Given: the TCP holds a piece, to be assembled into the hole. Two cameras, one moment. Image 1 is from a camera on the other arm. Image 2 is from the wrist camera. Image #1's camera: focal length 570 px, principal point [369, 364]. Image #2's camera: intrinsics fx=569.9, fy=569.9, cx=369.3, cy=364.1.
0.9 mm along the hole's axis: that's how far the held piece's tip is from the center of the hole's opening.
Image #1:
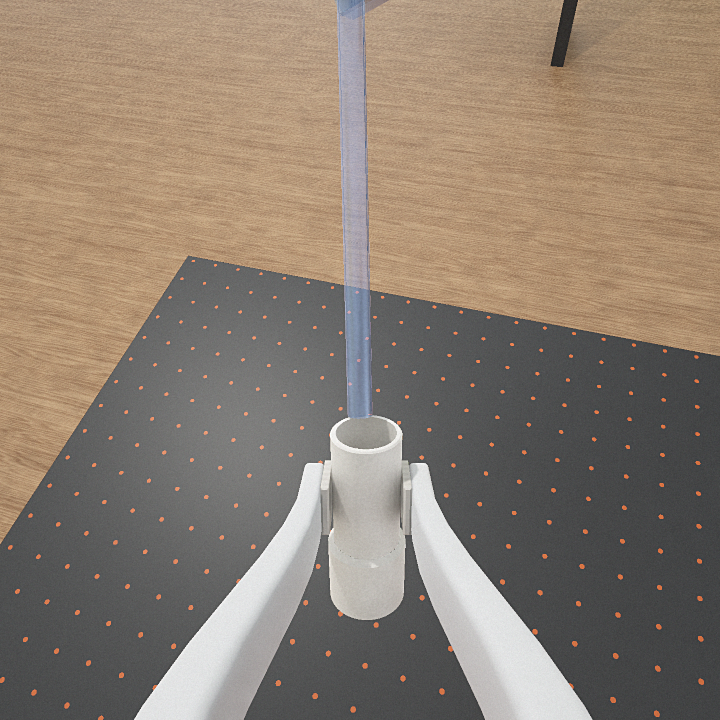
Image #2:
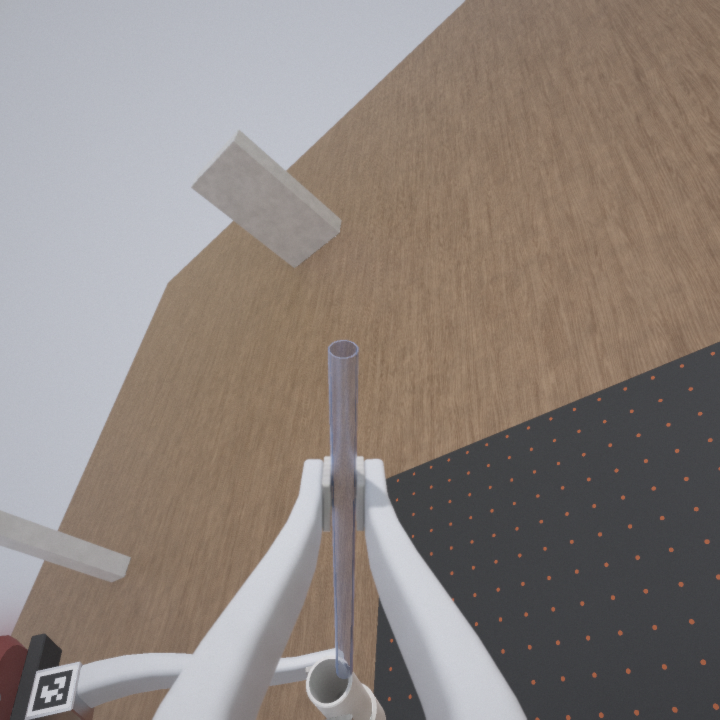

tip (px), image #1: [360, 415]
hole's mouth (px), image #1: [366, 432]
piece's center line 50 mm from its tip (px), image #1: [355, 202]
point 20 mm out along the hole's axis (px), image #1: [365, 354]
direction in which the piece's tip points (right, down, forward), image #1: [0.02, 0.98, 0.17]
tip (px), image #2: [344, 670]
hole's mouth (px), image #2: [328, 680]
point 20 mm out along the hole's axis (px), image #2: [312, 658]
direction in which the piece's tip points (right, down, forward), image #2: [-0.03, 0.78, 0.63]
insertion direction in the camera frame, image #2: [0.23, 0.72, 0.66]
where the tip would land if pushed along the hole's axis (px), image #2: [345, 671]
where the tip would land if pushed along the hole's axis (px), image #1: [360, 418]
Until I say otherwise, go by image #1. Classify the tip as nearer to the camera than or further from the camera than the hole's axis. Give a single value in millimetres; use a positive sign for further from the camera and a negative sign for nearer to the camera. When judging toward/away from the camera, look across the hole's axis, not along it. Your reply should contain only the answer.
6.2
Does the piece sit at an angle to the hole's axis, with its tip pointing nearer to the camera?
yes
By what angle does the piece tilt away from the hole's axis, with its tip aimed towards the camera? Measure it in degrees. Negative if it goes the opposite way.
15.0
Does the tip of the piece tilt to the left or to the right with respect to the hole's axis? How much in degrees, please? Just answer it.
right, 0.7°
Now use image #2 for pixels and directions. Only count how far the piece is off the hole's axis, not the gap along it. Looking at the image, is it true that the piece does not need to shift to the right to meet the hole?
Yes
